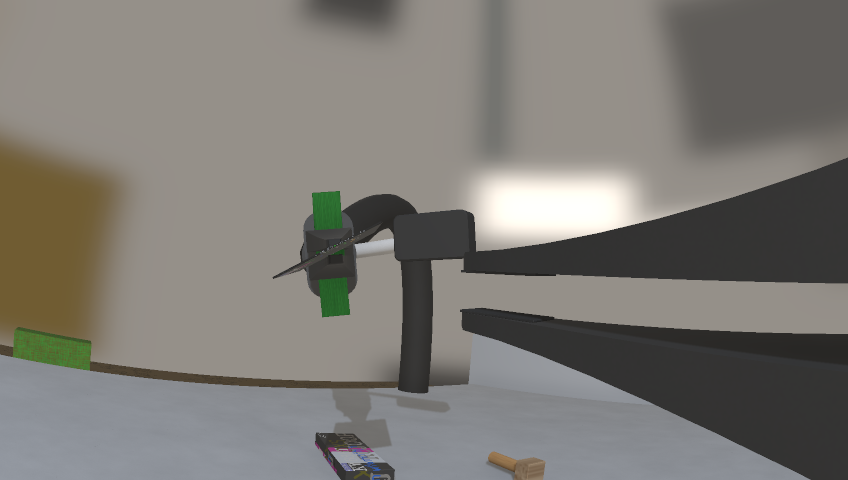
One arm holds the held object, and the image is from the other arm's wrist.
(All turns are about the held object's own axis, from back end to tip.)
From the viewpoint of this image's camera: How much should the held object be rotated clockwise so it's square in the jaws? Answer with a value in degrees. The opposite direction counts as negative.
+22
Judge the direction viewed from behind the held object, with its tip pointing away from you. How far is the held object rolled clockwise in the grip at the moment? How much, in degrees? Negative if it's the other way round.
+22
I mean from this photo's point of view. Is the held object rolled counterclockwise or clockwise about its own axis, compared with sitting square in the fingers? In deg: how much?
22° counterclockwise
